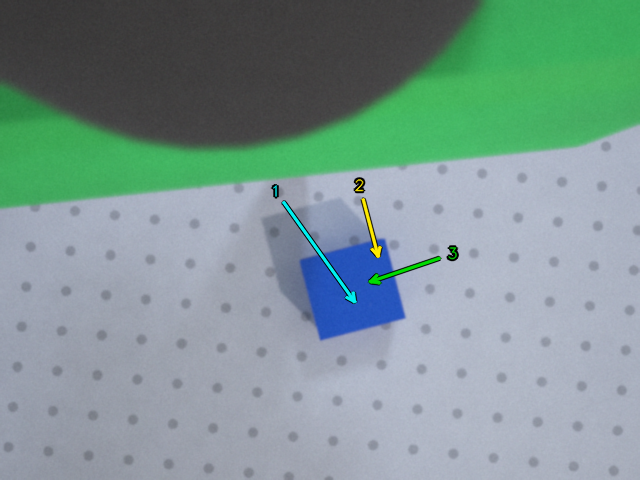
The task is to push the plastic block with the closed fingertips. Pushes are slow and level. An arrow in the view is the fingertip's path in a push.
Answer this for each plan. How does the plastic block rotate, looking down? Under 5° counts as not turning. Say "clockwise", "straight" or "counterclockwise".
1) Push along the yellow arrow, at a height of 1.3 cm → clockwise
